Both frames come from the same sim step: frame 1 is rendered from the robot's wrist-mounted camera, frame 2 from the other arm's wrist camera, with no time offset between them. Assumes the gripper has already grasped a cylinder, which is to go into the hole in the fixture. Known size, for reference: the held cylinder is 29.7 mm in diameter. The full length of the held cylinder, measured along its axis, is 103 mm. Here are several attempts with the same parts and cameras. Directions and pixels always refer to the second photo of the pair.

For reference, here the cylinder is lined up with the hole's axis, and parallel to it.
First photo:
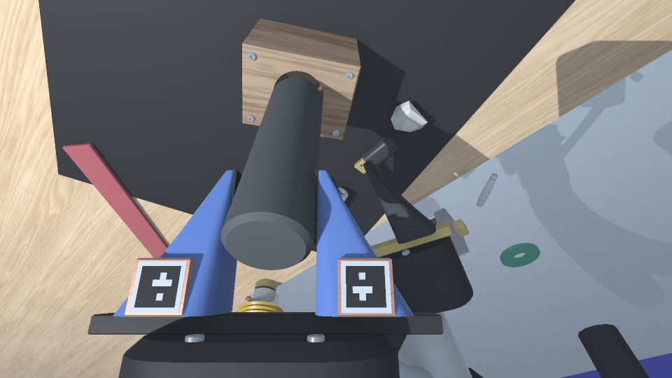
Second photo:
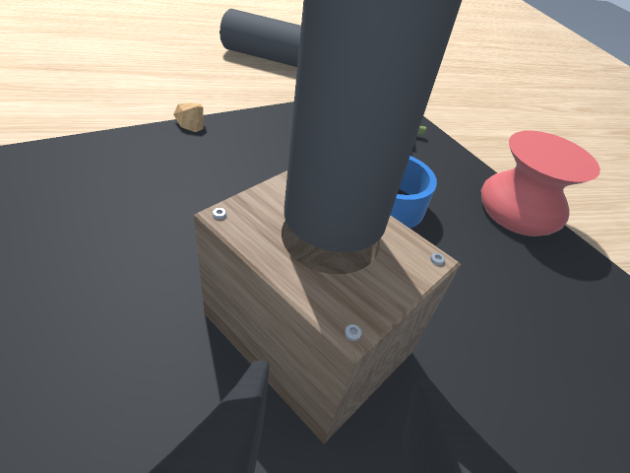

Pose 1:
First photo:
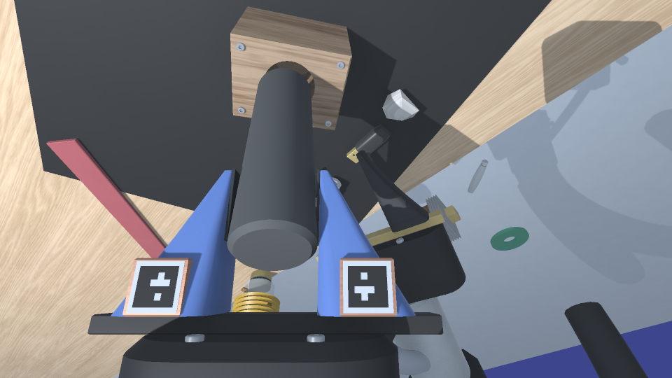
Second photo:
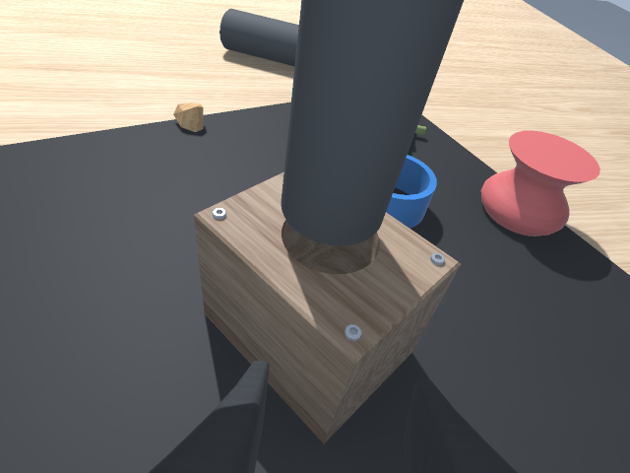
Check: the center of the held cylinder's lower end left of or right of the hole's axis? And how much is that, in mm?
left, 1 mm
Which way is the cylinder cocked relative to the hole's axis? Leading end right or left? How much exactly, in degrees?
left, 1°
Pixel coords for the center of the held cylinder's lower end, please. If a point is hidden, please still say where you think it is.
(331, 211)

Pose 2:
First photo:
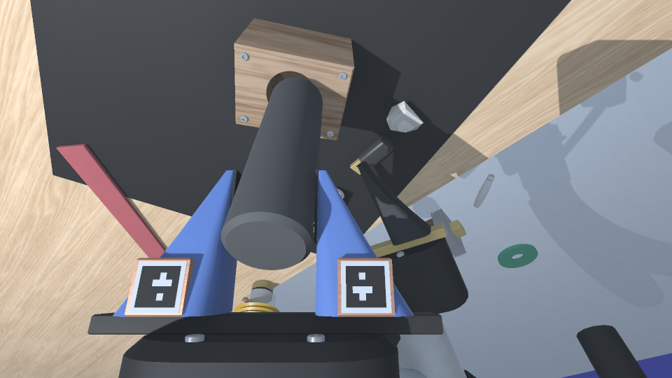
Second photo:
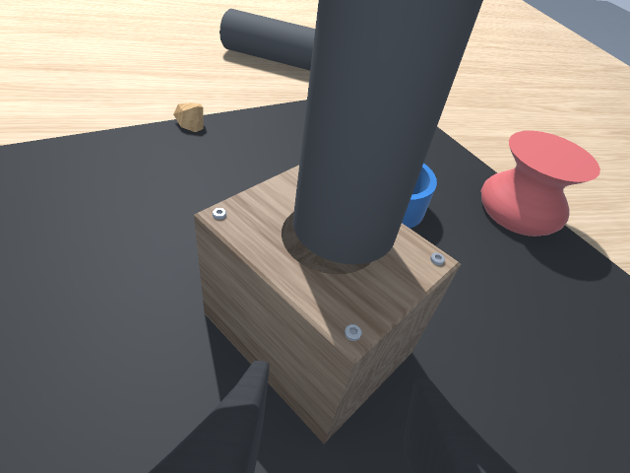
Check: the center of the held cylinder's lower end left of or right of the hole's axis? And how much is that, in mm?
right, 3 mm
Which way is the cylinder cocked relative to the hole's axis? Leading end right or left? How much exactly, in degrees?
0°
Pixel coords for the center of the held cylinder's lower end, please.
(343, 230)
